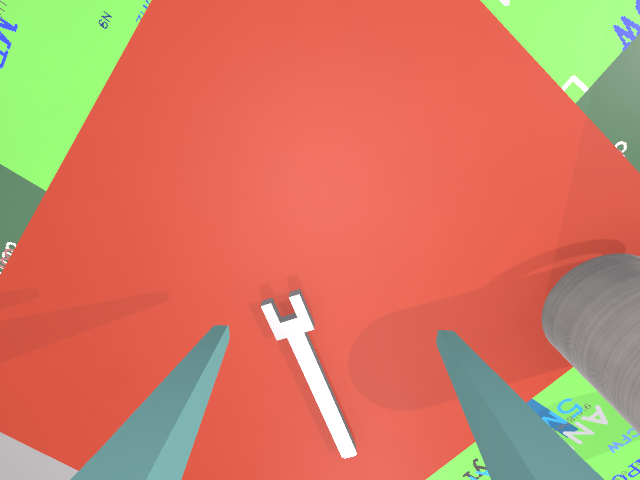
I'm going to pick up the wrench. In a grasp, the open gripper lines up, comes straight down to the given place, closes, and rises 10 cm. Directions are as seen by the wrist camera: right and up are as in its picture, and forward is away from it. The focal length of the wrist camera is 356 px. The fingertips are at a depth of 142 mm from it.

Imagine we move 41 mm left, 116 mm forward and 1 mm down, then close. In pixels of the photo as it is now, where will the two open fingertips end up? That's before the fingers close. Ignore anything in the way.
(213, 291) and (327, 293)

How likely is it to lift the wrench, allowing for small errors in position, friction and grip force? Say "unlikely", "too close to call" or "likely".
unlikely
